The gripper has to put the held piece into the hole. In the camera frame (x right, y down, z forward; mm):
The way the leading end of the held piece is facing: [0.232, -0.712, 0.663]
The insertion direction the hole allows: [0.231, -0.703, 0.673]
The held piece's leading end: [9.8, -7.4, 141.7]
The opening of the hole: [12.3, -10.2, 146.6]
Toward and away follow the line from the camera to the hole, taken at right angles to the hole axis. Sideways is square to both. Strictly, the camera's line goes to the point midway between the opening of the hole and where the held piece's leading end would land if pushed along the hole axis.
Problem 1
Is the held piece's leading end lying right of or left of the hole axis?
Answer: left
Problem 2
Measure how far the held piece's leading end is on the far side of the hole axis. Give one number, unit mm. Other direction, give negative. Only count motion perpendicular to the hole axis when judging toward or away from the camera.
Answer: -1.5
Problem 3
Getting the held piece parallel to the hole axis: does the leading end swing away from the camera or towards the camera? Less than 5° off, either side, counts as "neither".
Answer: neither
